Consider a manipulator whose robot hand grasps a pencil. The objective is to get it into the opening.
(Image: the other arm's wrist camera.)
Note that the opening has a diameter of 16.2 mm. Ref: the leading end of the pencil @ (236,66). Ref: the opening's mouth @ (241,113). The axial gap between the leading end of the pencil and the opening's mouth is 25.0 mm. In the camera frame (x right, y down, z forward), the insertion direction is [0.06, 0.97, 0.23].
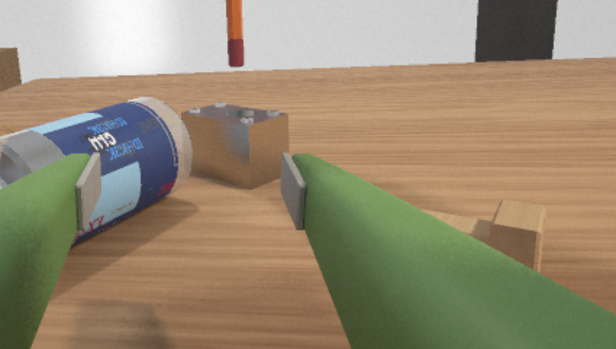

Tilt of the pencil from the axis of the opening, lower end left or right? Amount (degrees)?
right, 0.1 deg
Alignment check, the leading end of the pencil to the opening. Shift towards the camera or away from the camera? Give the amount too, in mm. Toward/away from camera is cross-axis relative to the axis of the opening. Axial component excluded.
Can't tell exactly from this view: somewhere between 14 mm towards and 1 mm away. I'd look again from closer, or from another side.
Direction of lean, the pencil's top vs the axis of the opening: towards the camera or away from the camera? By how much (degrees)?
away, 0.1 deg
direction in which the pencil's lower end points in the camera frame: [0.06, 0.97, 0.22]
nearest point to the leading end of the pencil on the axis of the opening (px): (239,66)
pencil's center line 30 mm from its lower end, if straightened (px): (234,7)
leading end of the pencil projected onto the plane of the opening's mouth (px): (238,113)
